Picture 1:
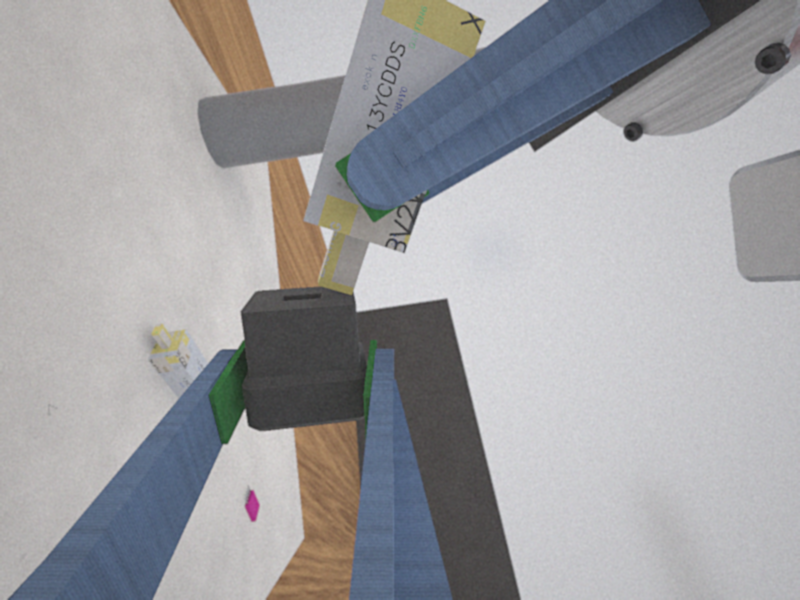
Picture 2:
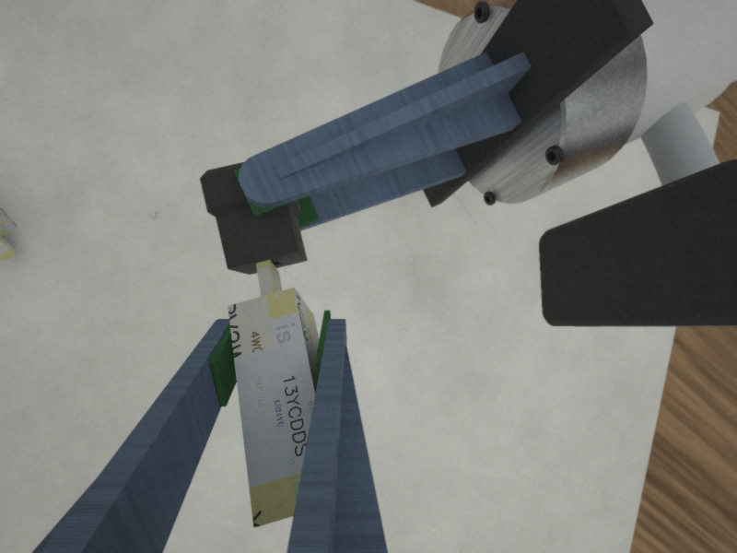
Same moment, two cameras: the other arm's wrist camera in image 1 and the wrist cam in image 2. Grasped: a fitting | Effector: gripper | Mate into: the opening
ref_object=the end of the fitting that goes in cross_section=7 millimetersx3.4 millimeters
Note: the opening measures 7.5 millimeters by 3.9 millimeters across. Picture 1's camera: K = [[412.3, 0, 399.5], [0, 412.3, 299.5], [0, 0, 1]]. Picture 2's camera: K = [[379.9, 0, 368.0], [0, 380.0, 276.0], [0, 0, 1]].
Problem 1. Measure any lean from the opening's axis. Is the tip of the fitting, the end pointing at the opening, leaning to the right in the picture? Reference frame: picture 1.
No
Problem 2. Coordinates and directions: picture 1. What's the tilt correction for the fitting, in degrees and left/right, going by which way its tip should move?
21° right
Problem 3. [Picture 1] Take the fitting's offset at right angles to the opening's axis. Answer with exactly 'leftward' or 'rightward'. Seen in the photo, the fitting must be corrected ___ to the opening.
leftward
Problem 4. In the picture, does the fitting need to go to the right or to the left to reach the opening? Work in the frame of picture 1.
It needs to go to the left.
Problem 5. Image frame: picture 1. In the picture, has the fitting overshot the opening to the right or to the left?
It has overshot to the right.
